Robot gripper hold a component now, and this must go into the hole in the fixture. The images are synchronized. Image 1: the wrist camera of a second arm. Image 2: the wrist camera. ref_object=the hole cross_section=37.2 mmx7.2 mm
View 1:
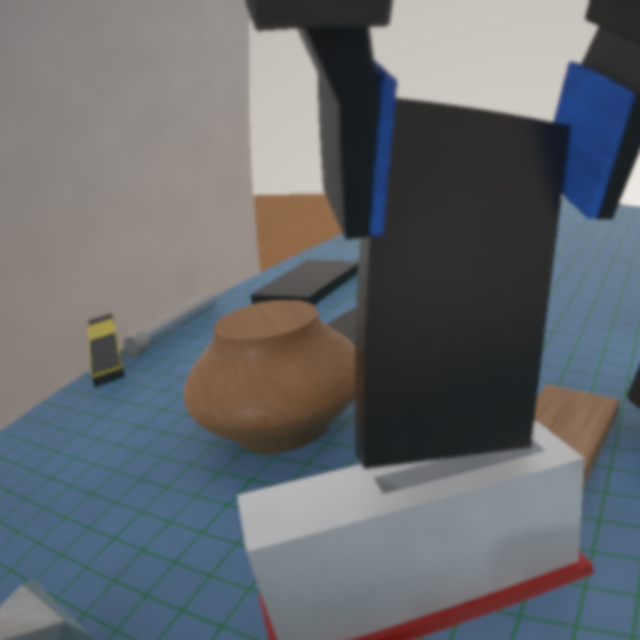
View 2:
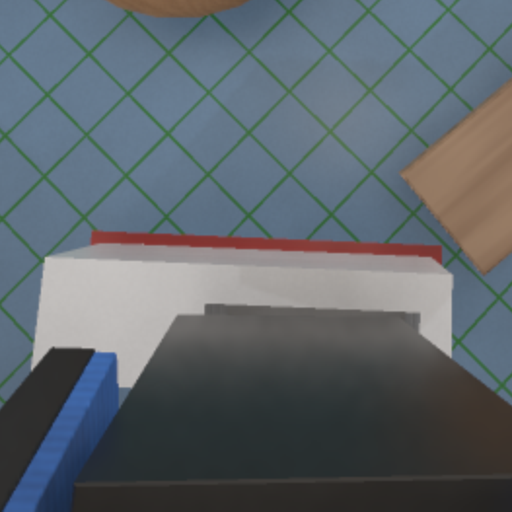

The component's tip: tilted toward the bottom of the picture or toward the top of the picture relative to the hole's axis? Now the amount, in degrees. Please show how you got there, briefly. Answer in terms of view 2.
Tip at [289, 337]
50 mm back along its center line: [320, 444]
If it were straight, that would be at [249, 459]
The difference has a component of 12.6 px toward the top of the picture
At about 11.83 px/mm, that's 12.6 / 11.83 = 1.1 mm
Its back end leans asin(1.1 / 50) = 1° that way, so its tip points toward the bottom of the picture
Answer: Down, 1°
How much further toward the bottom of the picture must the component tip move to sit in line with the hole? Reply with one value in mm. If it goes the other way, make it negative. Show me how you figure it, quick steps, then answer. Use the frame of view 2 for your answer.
Tip at [289, 337], hole at [311, 330]
Gap along the axis ≈ 4.0 mm
Pushed straight in, it lands at [290, 332]
Its miss has a component of 2.0 px toward the bottom of the picture
Scale that way ≈ 6.2 px/mm
Offset = 2.0 / 6.2 = 0.3 mm
Answer: -0.3
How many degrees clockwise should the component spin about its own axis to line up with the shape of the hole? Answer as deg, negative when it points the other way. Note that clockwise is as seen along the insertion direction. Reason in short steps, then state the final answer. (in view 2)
Across its tip, its midline runs from [175, 336] to [398, 338]
Matched to the hole, that would run from [175, 335] to [398, 339]
So it's rolled about 0°
Answer: 0
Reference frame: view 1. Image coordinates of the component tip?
[445, 451]
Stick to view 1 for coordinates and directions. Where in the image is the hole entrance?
[461, 463]
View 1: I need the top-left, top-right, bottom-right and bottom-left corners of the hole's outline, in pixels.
[373, 477], [530, 437], [546, 450], [382, 494]
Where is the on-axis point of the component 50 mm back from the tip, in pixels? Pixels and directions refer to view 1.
[465, 201]
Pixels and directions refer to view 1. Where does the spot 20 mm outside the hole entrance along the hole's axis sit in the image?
[456, 375]
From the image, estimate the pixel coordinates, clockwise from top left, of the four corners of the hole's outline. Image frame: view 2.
[205, 303], [420, 312], [419, 357], [201, 347]
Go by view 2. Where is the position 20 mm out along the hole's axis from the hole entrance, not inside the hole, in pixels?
[305, 360]
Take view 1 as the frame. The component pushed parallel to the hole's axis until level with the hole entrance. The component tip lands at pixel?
[447, 468]
